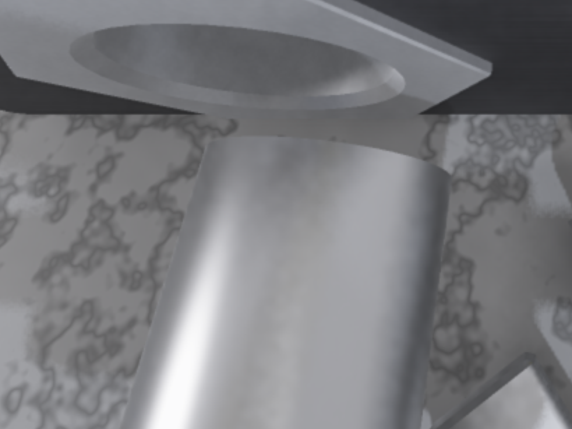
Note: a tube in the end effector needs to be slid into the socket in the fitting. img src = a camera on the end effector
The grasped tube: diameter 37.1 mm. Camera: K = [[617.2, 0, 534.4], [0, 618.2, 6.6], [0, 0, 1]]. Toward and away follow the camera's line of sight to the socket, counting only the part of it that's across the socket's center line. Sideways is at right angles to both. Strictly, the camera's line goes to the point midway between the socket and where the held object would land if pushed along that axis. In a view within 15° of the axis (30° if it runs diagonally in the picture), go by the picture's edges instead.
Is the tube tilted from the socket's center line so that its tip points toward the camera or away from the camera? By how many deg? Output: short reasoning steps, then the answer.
Tip at (334, 167)
30 mm back along its center line: (287, 390)
If it were straight, that would be at (308, 388)
The difference has a component of 1.7 px toward the camera
At about 1.36 px/mm, that's 1.7 / 1.36 = 1.2 mm
Its tail end leans asin(1.2 / 30) = 2° that way, so its tip points away from the camera
So: 2° away
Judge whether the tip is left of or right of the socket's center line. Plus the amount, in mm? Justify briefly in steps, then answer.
Tip at (334, 167), socket at (252, 76)
Gap along the axis ≈ 12.0 mm
Pushed straight in, it lands at (343, 92)
Its miss has a component of 92.3 px right
Scale that way ≈ 6.77 px/mm
Offset = 92.3 / 6.77 = 13.6 mm
So: 13.6 mm right
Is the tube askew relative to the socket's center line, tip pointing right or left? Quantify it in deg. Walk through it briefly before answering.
Tip at (334, 167)
30 mm back along its center line: (287, 390)
If it were straight, that would be at (308, 388)
The difference has a component of 21.2 px left
At about 7.74 px/mm, that's 21.2 / 7.74 = 2.7 mm
Its tail end leans asin(2.7 / 30) = 5° that way, so its tip points right
So: 5° right
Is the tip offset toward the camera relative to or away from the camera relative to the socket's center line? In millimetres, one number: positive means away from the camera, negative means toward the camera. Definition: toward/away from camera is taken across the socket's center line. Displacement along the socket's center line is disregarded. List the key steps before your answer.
Tip at (334, 167), socket at (252, 76)
Gap along the axis ≈ 12.0 mm
Pushed straight in, it lands at (343, 92)
Its miss has a component of 8.0 px away from the camera
Scale that way ≈ 1.55 px/mm
Offset = 8.0 / 1.55 = 5.2 mm
So: +5.2
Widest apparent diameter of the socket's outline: 305 px
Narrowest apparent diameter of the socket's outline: 71 px
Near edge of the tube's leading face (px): (347, 143)
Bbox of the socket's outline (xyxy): [88, 30, 391, 107]
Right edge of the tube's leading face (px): (448, 183)
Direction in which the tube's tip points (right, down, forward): [0.07, -0.90, 0.44]
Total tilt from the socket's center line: 6°
